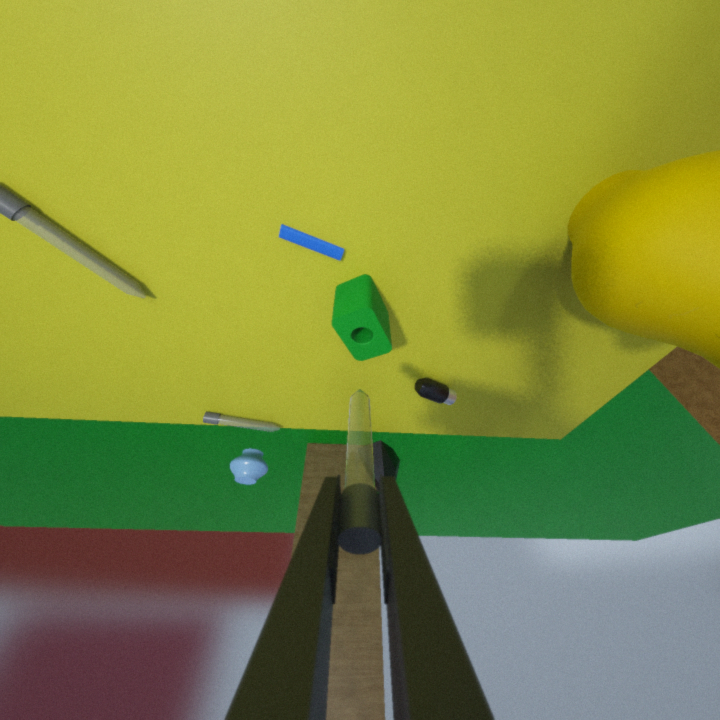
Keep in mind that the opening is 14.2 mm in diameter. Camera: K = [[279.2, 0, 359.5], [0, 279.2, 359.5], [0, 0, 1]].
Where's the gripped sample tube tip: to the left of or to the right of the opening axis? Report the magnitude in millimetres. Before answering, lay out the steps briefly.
Leading end at (359, 391), opening at (362, 336)
Gap along the axis ≈ 41.2 mm
Pushed straight in, it lands at (360, 340)
Its miss has a component of 1.9 px to the left
Scale that way ≈ 1.53 px/mm
Offset = 1.9 / 1.53 = 1.2 mm
Answer: left, 1.2 mm
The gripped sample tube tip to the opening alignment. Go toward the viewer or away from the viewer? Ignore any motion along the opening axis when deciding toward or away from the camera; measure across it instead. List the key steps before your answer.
Leading end at (359, 391), opening at (362, 336)
Gap along the axis ≈ 41.2 mm
Pushed straight in, it lands at (360, 340)
Its miss has a component of 4.5 px away from the viewer
Scale that way ≈ 1.13 px/mm
Offset = 4.5 / 1.13 = 4.0 mm
Answer: toward
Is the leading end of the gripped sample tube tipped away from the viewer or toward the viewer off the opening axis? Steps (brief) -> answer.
If it were straight, the gripped sample tube would be seen about 53° from end-on
It's seen about 31° from end-on
Its tail end leans 53 - 31 = 22° toward the viewer, so its leading end points away from the viewer
Answer: away
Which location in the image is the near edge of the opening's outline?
(362, 327)
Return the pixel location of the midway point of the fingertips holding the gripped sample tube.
(359, 491)
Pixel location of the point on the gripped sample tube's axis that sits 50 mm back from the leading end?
(359, 457)
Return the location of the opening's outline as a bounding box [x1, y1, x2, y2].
[351, 327, 373, 344]
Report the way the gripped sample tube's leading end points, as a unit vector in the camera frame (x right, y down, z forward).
[0.00, -0.42, 0.91]
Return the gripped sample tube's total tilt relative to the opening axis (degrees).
22 deg
